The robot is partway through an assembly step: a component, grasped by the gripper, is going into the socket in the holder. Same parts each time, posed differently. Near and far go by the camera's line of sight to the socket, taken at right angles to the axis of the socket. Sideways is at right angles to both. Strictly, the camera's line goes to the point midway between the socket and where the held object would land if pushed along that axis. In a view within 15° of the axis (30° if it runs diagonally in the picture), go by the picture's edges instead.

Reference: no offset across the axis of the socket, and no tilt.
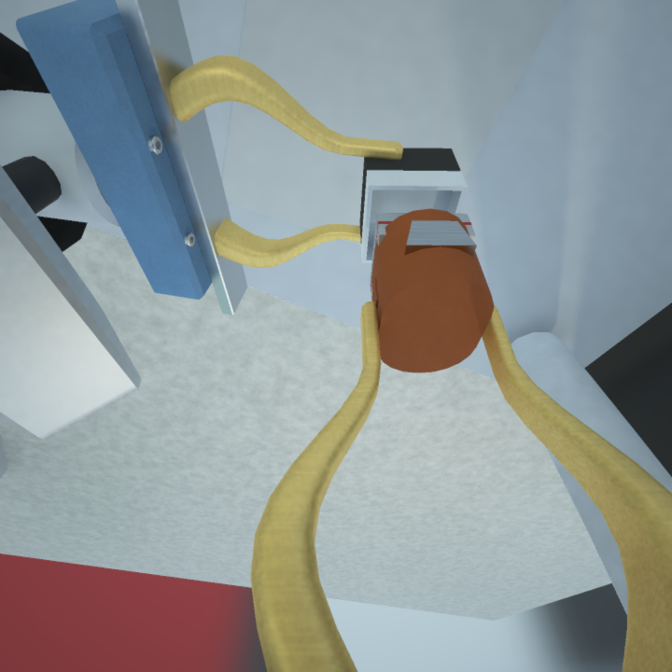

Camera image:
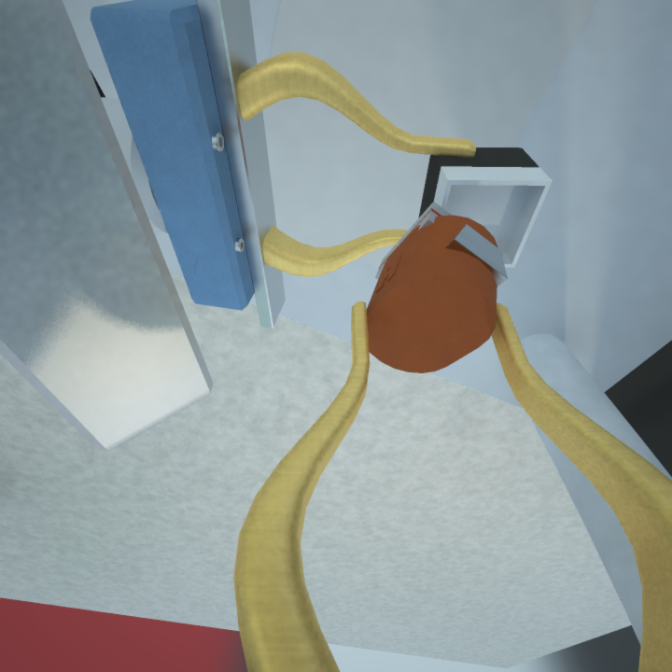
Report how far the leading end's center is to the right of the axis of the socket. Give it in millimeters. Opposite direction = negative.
-13.9

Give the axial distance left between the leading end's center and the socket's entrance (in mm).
5.0 mm

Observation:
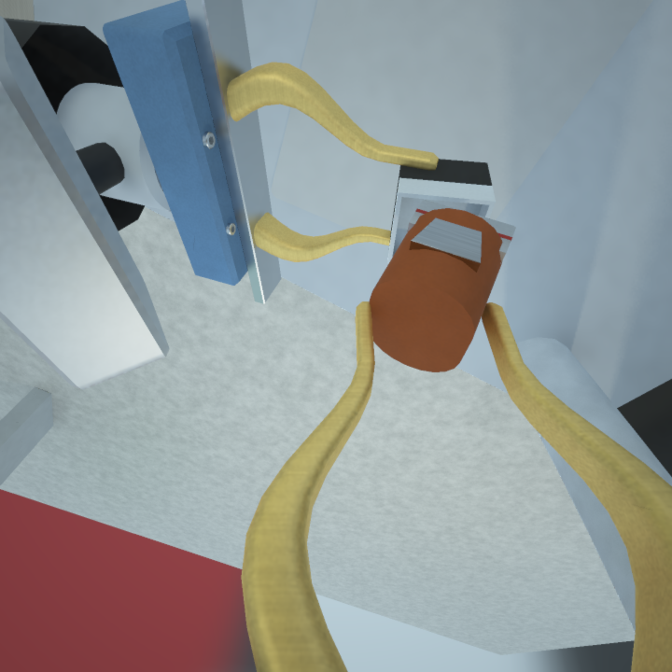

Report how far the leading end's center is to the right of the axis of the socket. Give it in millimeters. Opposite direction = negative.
6.0

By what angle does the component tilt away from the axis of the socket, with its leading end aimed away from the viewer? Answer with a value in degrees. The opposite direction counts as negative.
-2.3

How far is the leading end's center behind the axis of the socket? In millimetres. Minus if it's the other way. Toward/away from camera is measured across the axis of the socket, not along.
-5.3

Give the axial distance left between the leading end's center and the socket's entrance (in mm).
12.6 mm

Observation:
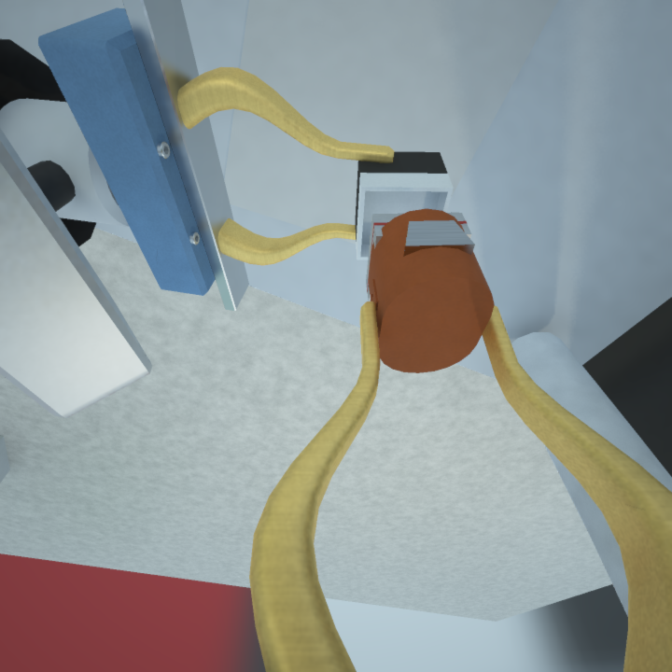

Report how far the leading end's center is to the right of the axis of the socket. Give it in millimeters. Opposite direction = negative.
1.3

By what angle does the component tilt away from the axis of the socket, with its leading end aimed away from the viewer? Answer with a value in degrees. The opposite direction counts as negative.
-0.9

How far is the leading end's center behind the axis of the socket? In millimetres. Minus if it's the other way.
-4.2

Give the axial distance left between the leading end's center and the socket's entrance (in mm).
16.8 mm

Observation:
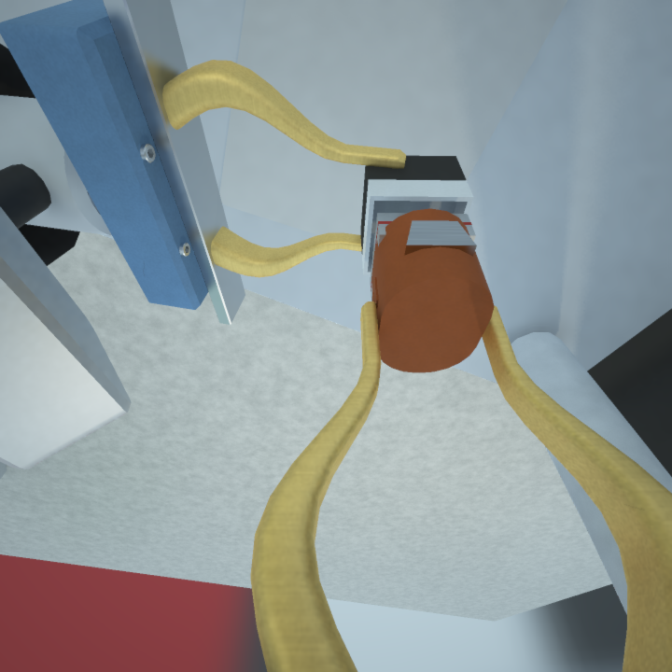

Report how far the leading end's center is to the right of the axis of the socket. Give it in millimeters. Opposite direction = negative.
-0.2

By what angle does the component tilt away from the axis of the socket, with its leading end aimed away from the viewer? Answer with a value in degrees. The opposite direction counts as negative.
0.0

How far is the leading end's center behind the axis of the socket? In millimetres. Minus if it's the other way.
0.5

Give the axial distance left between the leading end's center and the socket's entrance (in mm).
3.0 mm

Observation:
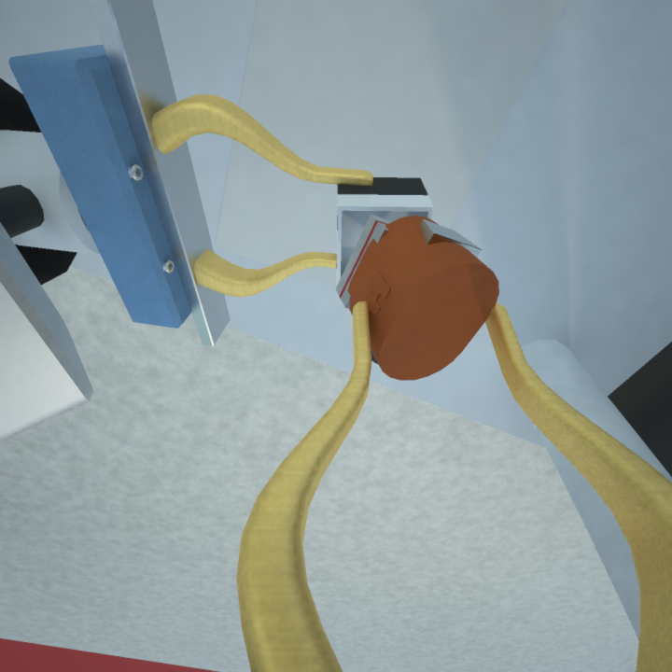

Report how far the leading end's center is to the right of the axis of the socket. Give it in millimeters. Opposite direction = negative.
0.6

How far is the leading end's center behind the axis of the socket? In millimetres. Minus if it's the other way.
-0.1

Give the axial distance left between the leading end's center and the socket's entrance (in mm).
7.2 mm

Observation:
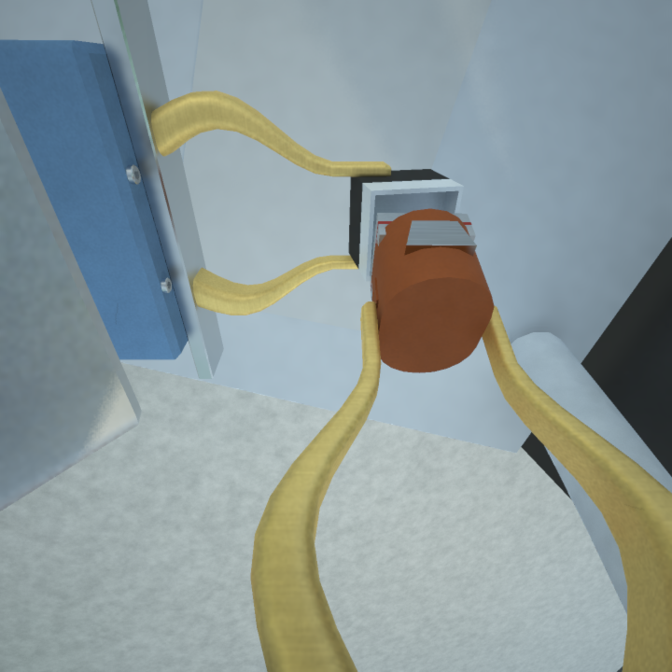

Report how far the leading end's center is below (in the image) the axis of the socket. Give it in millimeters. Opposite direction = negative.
2.0

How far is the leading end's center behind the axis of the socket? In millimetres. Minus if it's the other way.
-0.2

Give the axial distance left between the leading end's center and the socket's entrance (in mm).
5.5 mm
